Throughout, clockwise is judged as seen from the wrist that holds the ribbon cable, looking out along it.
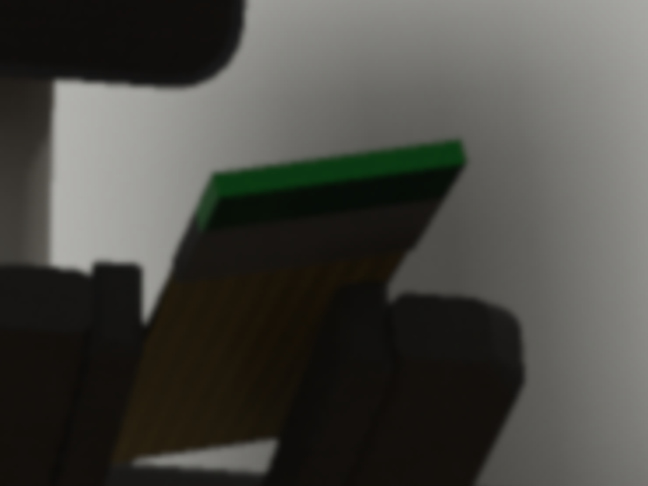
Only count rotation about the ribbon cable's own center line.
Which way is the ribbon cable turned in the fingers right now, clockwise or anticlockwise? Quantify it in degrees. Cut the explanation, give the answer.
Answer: 13.6° clockwise
